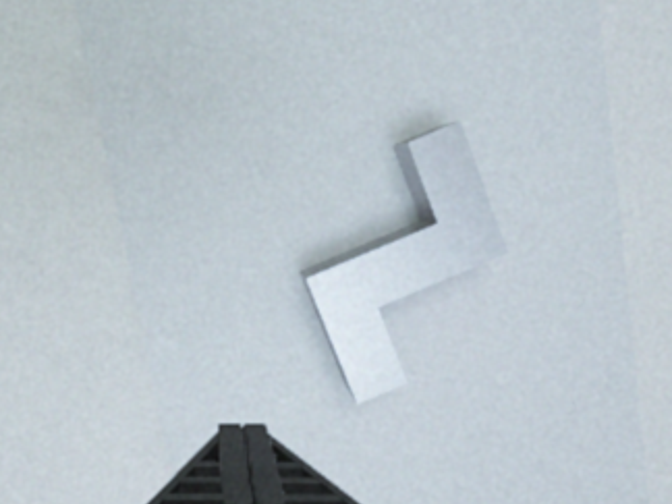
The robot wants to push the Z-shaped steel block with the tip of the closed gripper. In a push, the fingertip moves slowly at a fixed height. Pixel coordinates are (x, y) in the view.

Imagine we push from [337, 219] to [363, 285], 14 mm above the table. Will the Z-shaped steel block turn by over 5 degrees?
Yes
